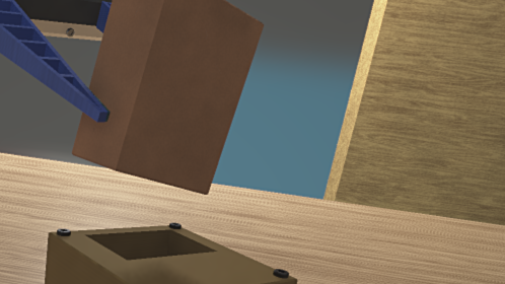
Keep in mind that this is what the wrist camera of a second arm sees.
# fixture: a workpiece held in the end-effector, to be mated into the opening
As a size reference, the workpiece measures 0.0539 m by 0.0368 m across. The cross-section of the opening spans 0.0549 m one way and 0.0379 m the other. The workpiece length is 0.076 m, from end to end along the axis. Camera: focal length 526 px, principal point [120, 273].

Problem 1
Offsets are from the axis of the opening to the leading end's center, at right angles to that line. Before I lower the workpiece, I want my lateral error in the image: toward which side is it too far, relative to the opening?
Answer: The left.
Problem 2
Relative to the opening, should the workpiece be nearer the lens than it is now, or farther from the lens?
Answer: Farther
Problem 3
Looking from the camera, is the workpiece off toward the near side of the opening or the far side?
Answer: Near side
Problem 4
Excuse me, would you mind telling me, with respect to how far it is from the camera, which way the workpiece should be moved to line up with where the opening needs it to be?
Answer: Farther from the camera
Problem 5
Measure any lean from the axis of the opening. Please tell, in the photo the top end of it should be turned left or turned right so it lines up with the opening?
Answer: left
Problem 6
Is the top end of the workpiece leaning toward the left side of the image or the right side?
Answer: Right side
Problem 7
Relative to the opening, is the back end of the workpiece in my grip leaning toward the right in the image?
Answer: Yes
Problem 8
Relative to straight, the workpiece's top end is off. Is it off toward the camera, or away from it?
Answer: away
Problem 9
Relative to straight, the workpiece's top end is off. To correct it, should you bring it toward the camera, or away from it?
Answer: toward
